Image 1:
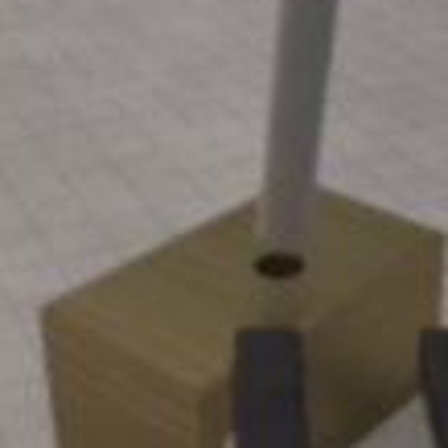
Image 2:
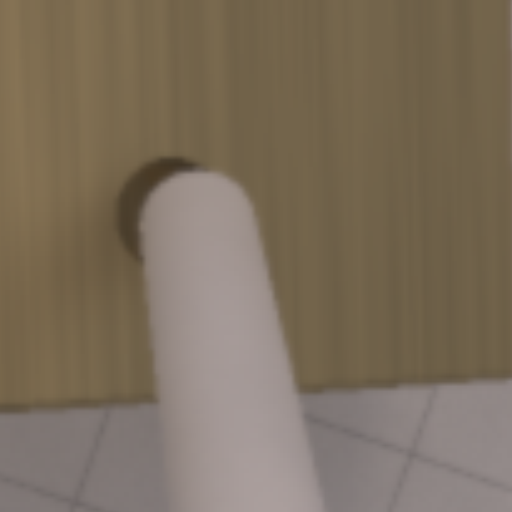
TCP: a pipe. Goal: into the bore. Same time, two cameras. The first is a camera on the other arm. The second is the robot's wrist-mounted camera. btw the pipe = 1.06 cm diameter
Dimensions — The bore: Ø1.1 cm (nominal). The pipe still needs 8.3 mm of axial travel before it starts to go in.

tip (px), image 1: (283, 231)
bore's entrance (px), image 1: (279, 265)
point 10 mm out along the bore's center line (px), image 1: (279, 223)
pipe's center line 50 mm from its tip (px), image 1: (303, 41)
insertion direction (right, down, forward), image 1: [0.01, 0.90, 0.43]
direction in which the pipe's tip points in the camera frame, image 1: [-0.05, 0.70, 0.71]
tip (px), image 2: (197, 225)
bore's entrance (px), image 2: (171, 214)
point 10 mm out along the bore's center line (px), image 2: (199, 218)
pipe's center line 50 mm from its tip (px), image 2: (234, 441)
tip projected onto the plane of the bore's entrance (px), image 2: (174, 221)
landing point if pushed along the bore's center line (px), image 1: (283, 266)
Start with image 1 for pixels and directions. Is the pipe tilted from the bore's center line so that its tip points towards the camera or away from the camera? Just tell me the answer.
away
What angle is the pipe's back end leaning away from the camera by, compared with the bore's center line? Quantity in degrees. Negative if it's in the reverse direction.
-20
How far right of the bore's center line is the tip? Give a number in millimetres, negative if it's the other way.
0.7
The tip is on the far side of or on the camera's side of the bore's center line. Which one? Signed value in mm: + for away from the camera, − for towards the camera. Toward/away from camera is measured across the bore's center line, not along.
-0.3
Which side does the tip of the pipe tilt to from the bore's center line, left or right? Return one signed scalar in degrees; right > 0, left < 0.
-4
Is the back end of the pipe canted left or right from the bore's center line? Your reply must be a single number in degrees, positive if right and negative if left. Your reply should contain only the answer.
4
